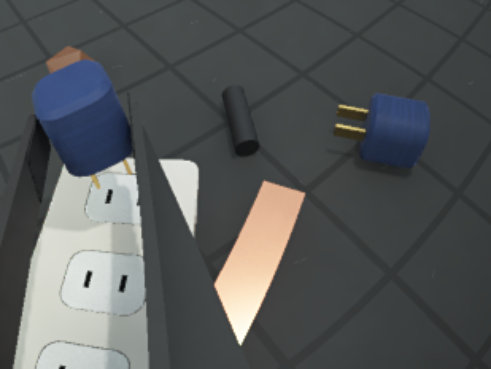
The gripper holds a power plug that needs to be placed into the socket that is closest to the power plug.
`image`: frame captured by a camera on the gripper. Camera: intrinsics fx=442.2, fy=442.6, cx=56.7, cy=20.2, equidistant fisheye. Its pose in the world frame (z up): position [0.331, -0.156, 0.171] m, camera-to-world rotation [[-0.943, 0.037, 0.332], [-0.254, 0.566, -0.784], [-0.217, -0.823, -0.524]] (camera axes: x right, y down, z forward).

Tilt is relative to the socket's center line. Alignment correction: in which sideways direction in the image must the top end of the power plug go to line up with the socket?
Right
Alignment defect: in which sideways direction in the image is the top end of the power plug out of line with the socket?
Left
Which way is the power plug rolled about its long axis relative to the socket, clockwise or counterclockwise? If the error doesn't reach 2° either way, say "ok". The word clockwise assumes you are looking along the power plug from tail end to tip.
Counterclockwise
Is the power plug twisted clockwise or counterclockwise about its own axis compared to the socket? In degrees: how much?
Counterclockwise, 29.0°
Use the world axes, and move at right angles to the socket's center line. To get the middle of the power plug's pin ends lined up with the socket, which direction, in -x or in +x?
-x
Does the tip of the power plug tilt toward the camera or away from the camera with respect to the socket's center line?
Toward
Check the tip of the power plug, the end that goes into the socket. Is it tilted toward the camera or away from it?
Toward the camera
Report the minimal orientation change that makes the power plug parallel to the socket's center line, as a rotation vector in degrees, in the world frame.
[-6, -13, 0]
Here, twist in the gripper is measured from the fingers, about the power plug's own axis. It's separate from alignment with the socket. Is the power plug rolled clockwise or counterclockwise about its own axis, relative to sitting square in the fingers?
Counterclockwise
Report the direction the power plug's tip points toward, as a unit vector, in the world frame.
[-0.23, 0.11, -0.97]
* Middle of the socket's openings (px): (124,197)
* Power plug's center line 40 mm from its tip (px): (72,94)
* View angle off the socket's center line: 34.1°
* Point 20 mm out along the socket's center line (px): (118,167)
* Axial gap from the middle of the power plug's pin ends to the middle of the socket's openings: 14.4 mm
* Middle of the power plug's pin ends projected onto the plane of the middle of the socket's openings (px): (117,198)
